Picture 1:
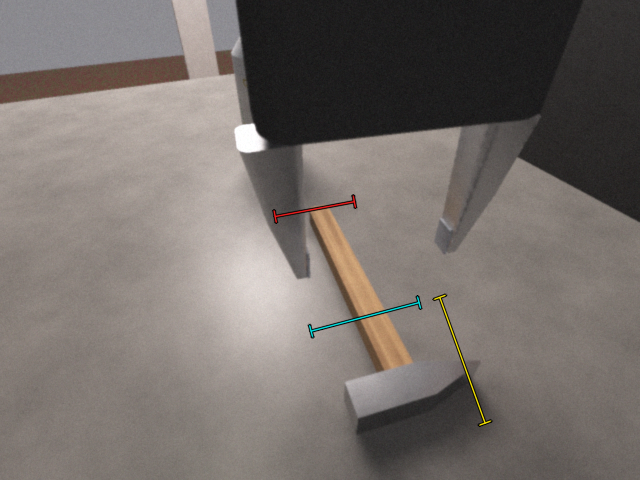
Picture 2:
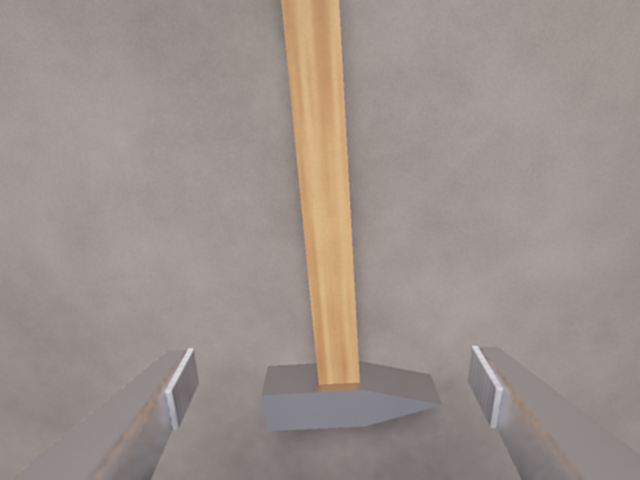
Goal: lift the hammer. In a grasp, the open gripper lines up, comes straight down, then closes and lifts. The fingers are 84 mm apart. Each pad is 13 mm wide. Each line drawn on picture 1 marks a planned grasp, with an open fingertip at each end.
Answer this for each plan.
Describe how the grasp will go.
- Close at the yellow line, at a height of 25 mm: The fingers miss it, and close on air.
